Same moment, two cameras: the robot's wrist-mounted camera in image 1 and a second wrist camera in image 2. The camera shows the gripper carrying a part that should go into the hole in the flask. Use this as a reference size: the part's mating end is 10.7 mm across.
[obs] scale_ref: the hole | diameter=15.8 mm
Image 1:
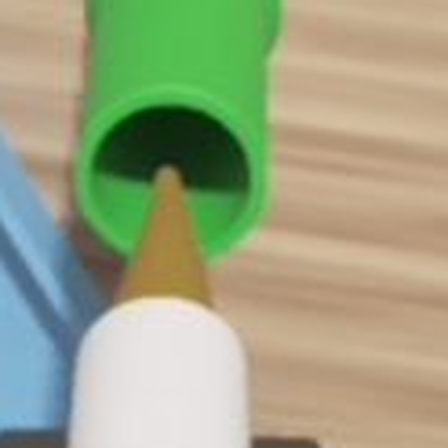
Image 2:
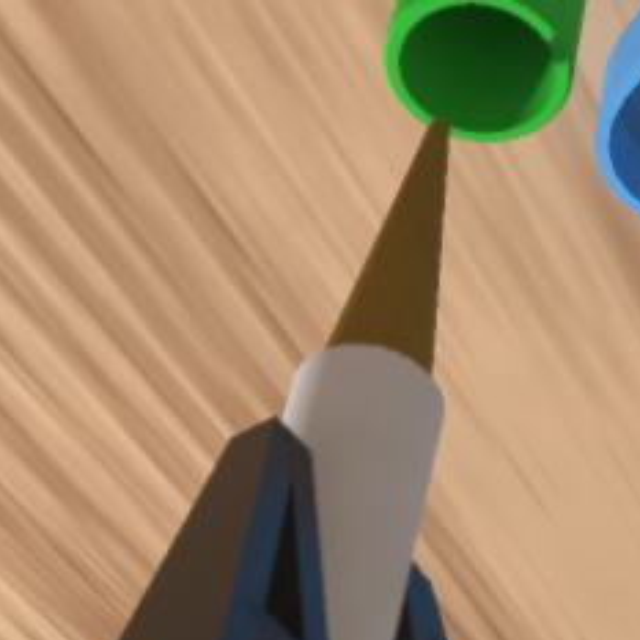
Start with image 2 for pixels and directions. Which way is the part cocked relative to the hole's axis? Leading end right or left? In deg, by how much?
right, 1°
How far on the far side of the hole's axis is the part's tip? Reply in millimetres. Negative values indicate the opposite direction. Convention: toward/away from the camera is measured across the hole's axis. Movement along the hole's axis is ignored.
2
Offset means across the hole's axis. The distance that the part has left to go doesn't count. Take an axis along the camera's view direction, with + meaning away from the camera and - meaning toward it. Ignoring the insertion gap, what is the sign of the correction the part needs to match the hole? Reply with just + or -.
-
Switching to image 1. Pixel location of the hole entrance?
(170, 179)
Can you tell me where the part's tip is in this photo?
(167, 178)
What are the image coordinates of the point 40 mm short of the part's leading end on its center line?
(160, 403)
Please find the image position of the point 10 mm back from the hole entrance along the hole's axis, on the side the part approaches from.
(167, 228)
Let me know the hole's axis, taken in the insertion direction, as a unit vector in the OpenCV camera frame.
[0.02, -0.62, 0.78]
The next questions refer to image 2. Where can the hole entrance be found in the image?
(477, 70)
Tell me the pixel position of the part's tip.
(439, 127)
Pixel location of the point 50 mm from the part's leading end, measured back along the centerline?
(335, 529)
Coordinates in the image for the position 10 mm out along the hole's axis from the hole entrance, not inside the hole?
(462, 139)
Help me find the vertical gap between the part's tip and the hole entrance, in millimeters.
6 mm
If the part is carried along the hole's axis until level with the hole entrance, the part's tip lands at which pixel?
(449, 83)
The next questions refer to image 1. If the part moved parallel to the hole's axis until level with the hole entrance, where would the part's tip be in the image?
(169, 147)
